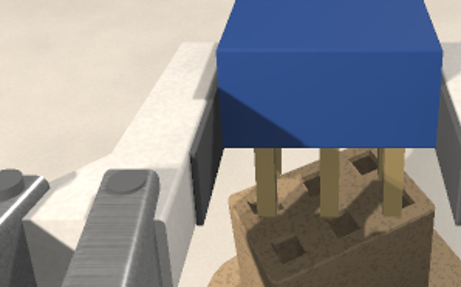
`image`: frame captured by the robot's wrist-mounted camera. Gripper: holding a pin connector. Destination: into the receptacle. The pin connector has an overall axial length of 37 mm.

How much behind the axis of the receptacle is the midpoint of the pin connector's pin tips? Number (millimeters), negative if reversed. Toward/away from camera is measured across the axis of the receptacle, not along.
-0.2

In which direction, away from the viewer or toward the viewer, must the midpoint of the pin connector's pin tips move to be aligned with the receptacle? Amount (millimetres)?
0.2 mm away

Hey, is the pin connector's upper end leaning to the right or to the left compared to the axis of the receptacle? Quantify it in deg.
2° right
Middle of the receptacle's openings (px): (330, 201)
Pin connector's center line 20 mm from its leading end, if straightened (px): (326, 115)
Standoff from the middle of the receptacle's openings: 3.3 mm
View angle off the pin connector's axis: 53°

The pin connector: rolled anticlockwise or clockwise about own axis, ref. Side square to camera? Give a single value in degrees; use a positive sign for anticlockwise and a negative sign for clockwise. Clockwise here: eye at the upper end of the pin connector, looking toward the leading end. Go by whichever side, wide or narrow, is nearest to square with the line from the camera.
0

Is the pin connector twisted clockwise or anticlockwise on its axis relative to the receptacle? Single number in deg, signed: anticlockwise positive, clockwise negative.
-28

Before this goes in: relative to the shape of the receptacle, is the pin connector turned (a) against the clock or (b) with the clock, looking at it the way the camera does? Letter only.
b

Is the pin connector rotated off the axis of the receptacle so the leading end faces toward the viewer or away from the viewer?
Toward

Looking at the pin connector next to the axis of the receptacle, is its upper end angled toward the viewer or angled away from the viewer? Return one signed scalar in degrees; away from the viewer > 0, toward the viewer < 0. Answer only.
10
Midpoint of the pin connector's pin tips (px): (329, 191)
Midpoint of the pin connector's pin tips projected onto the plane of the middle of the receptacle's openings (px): (329, 202)
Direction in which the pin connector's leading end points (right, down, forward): [0.00, 0.92, 0.39]
